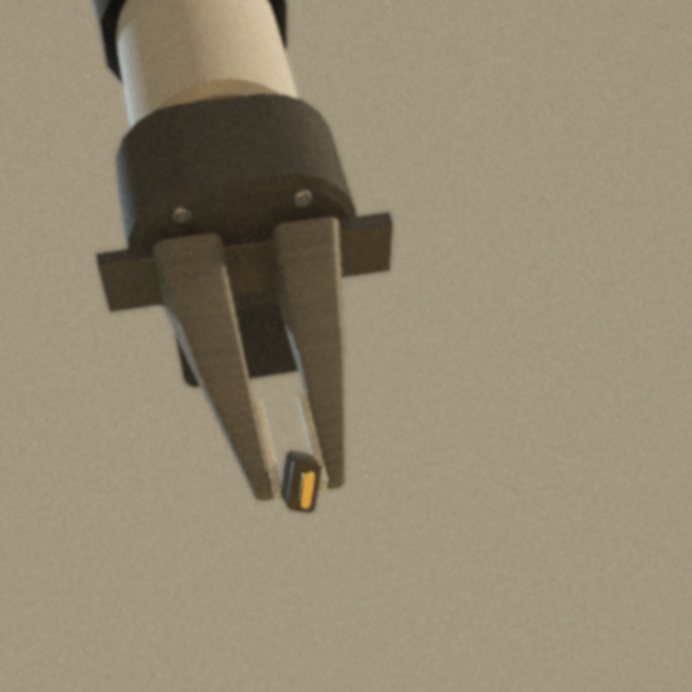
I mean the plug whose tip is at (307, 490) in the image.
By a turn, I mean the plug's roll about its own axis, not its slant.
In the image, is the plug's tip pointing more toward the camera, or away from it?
toward
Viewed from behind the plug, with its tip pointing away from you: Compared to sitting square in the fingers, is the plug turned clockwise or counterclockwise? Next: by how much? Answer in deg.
counterclockwise, 18°
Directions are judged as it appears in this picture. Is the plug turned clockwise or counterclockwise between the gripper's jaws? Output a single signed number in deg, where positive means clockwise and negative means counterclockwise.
18
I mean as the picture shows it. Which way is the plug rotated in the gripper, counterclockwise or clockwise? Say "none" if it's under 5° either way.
clockwise
